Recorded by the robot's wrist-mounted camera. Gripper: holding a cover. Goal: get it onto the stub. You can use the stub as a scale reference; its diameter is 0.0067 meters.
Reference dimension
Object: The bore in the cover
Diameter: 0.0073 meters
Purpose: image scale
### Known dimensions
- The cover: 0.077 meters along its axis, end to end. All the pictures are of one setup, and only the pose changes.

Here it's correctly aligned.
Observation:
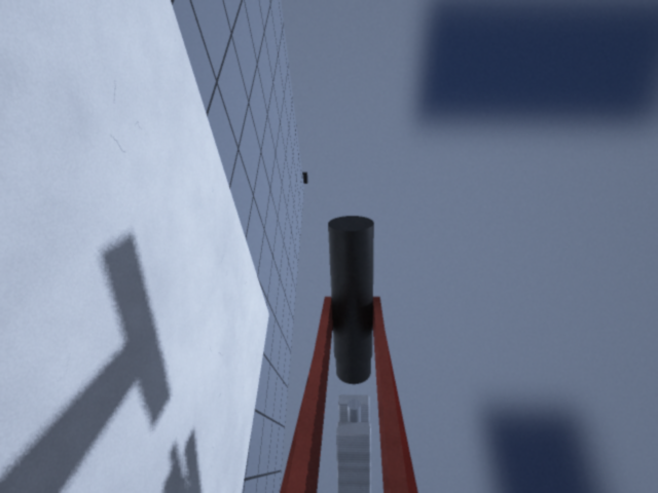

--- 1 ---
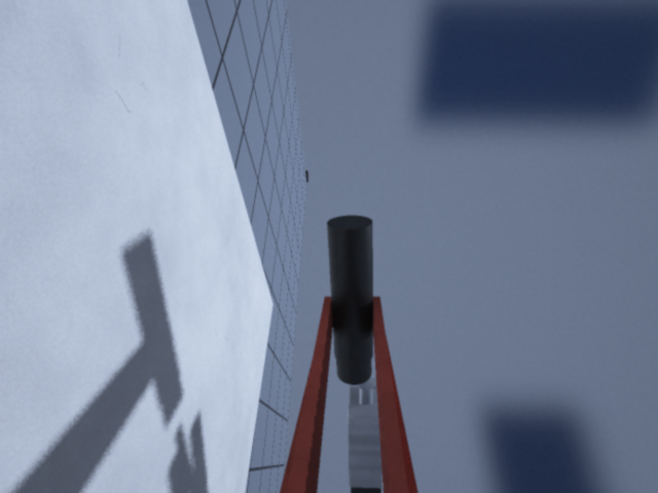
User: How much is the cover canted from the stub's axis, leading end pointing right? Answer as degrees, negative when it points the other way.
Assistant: 1
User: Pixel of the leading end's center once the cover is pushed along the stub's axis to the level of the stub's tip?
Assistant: [354, 385]
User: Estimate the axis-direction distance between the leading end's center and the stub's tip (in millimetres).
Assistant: 8.6 mm

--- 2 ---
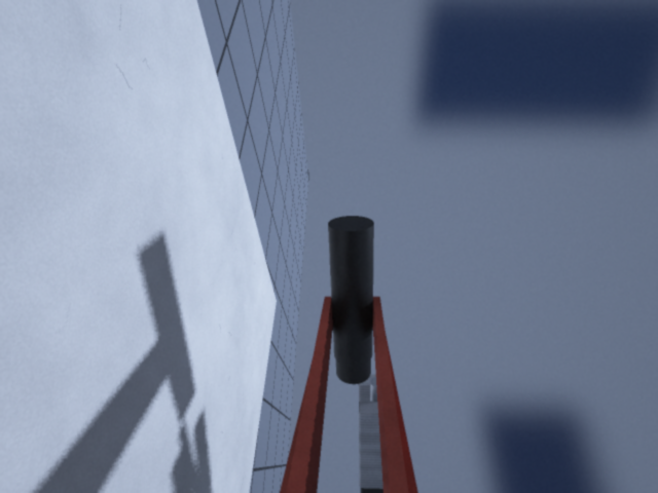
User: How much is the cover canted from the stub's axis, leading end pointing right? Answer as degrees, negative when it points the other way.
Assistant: 0
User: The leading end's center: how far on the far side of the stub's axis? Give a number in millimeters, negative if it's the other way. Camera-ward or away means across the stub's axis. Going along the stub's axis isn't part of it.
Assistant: 4.8
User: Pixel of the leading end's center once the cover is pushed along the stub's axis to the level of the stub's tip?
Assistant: [353, 374]
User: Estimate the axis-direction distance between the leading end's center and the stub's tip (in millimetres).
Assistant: 1.5 mm

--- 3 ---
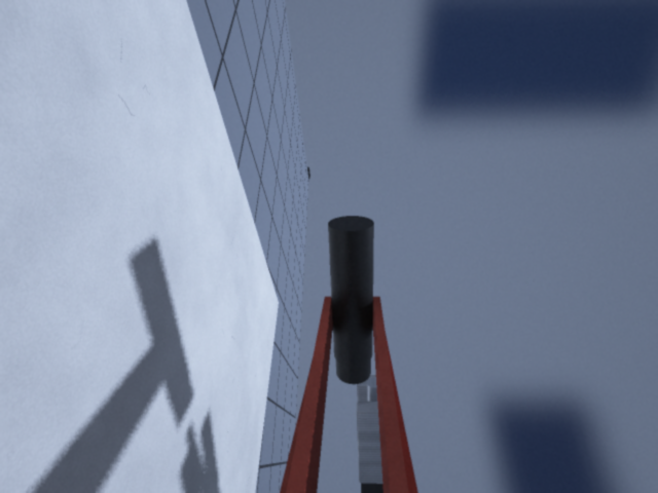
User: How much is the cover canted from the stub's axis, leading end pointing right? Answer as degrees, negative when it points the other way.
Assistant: -1
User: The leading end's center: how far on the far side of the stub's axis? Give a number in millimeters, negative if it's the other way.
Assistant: -0.7
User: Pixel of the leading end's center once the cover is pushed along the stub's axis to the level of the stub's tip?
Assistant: [354, 383]
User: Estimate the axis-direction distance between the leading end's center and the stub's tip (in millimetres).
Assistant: 7.9 mm

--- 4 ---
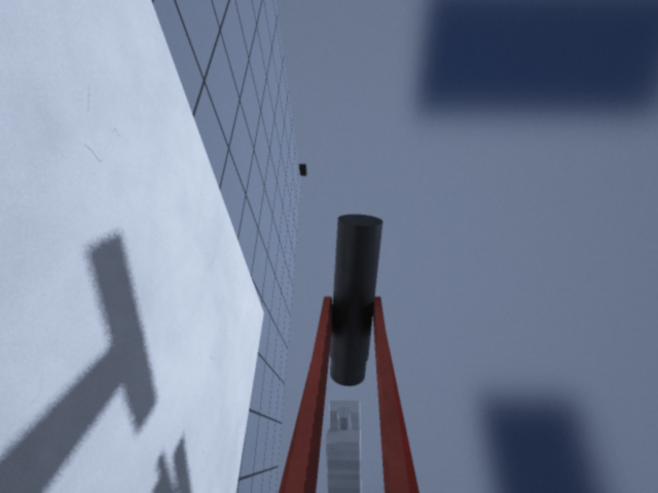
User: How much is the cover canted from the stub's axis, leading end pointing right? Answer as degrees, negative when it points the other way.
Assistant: -5
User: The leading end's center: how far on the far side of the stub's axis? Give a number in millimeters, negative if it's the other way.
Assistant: 1.1
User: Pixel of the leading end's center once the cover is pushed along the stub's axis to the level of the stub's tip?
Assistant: [348, 410]
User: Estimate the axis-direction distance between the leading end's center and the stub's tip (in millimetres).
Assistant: 24.2 mm

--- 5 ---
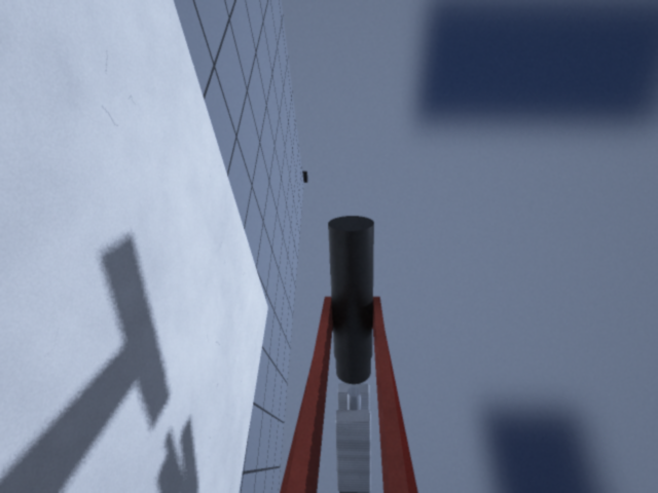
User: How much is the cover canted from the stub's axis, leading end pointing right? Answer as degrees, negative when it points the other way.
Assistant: 0
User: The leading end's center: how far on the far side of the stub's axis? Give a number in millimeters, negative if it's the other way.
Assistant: 0.2
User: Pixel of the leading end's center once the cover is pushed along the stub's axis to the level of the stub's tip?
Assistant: [353, 391]
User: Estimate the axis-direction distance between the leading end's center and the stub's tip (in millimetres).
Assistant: 12.7 mm

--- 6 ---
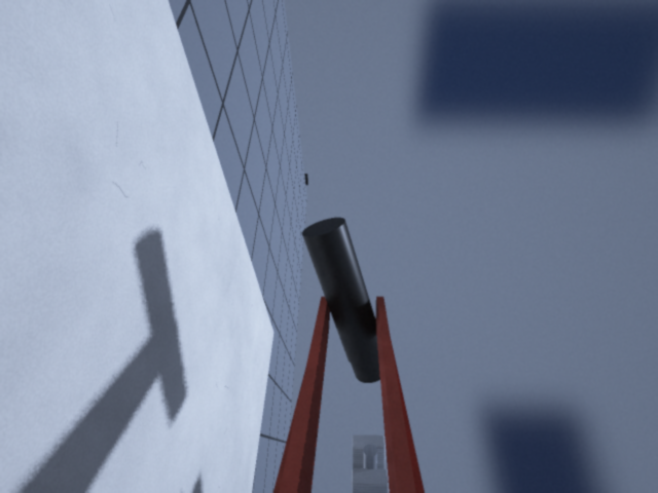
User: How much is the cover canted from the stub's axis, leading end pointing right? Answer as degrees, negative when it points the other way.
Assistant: 15
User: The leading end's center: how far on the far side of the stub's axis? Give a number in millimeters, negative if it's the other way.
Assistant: 16.2
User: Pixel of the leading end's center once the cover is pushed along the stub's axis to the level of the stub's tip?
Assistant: [371, 421]
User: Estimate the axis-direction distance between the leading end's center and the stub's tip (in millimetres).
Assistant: 35.1 mm
